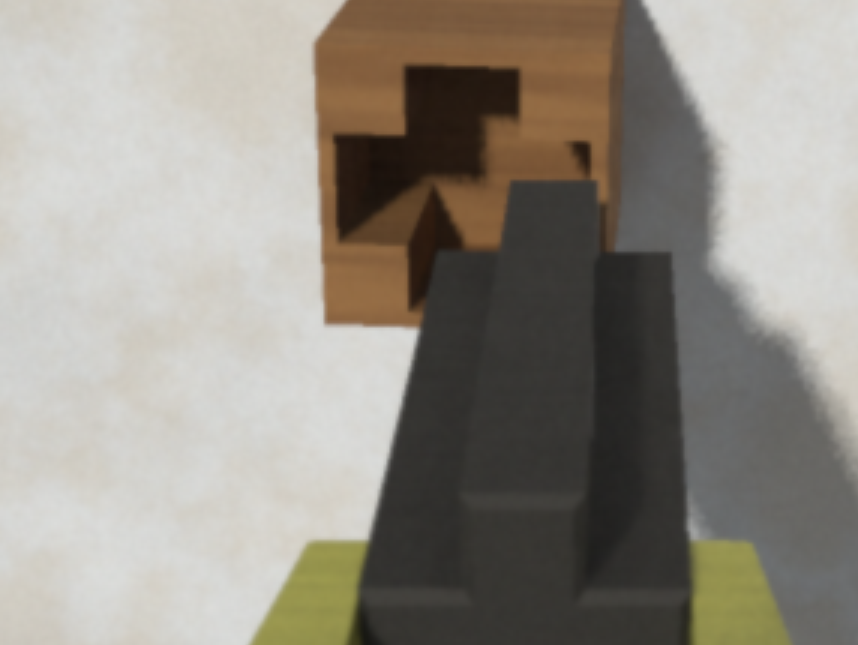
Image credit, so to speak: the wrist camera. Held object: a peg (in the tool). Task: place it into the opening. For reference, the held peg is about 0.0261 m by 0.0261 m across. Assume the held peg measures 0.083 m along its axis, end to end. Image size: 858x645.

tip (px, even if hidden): (555, 289)
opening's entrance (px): (462, 193)
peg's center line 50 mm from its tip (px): (539, 474)
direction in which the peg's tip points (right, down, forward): [0.00, -0.45, 0.89]
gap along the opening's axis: 11.1 mm
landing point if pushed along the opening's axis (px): (561, 258)
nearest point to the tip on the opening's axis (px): (452, 221)

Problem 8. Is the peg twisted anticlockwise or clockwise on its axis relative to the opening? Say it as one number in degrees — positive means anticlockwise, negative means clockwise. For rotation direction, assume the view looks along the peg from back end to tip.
1

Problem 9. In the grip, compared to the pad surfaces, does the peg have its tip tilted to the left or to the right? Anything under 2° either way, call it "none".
none

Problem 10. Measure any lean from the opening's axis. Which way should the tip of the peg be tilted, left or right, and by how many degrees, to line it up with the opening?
Right, 2 degrees

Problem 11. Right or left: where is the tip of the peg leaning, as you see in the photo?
left

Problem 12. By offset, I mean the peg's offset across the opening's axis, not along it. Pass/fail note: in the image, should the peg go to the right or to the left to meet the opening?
To the left

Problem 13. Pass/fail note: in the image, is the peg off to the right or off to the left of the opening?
Off to the right

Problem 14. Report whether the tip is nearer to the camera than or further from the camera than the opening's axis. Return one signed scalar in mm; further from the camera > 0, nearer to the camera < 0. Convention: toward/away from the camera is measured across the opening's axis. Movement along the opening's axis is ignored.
4.3
